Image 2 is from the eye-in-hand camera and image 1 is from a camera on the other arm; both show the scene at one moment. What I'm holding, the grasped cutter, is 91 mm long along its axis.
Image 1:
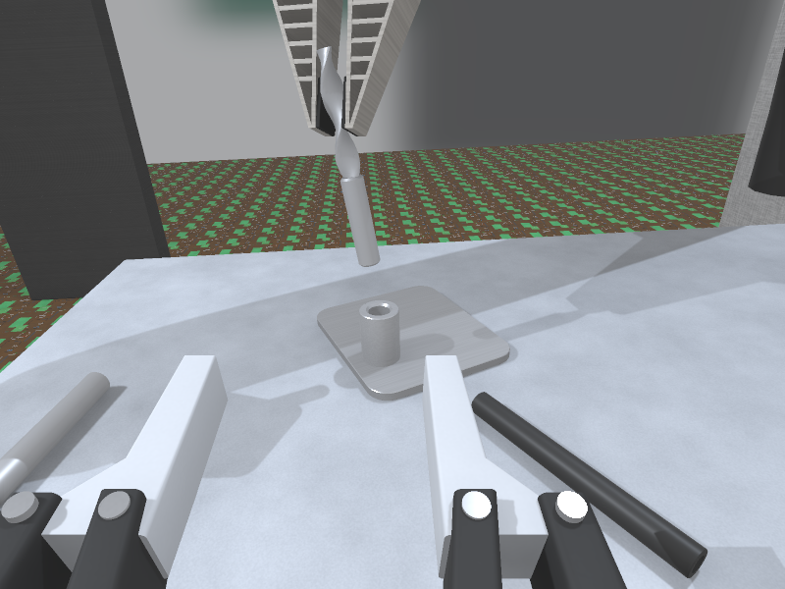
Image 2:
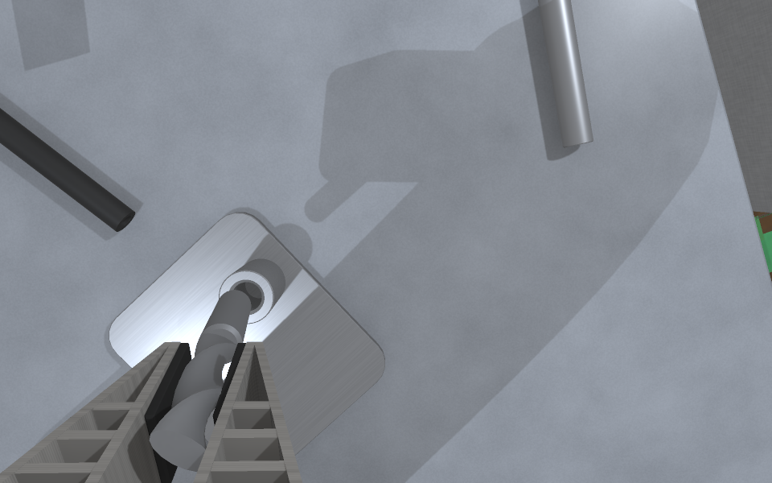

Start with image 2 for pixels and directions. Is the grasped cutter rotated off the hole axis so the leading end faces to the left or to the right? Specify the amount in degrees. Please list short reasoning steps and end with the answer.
Leading end at [234, 305]
50 mm back along its center line: [215, 358]
If it were straight, that would be at [178, 359]
The difference has a component of 36.1 px to the right
At about 4.59 px/mm, that's 36.1 / 4.59 = 7.9 mm
Its tail end leans asin(7.9 / 50) = 9° that way, so its leading end points to the left
Final answer: 9 deg left
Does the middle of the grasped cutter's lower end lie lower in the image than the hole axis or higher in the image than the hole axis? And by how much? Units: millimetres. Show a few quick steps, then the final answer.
Leading end at [234, 305], hole at [246, 297]
Gap along the axis ≈ 25.7 mm
Pushed straight in, it lands at [252, 288]
Its miss has a component of 9.1 px toward the top of the picture
Scale that way ≈ 2.72 px/mm
Offset = 9.1 / 2.72 = 3.3 mm
Final answer: 3.3 mm higher
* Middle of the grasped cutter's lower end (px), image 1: [370, 263]
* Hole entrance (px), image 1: [379, 309]
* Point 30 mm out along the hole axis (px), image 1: [376, 252]
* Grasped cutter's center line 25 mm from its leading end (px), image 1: [358, 211]
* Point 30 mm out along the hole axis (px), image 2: [224, 319]
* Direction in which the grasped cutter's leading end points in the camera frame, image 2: [-0.19, -0.12, 0.97]
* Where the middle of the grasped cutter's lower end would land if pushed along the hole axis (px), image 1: [372, 311]
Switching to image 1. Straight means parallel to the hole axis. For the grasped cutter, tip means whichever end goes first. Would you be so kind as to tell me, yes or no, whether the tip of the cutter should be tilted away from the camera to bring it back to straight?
Yes
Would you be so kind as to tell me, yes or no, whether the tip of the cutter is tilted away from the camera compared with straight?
No
